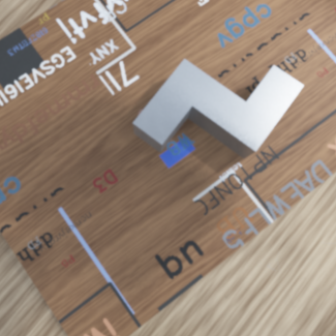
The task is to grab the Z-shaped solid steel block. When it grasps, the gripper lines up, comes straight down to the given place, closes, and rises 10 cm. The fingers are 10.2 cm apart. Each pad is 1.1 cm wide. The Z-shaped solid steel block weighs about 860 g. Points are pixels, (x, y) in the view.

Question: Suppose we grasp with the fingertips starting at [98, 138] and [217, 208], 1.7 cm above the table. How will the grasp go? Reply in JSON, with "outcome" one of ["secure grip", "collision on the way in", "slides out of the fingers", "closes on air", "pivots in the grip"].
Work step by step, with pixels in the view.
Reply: Way in: clear.
Between the pads: nothing. They close 1.3 cm to the side of it.
Answer: {"outcome": "closes on air"}
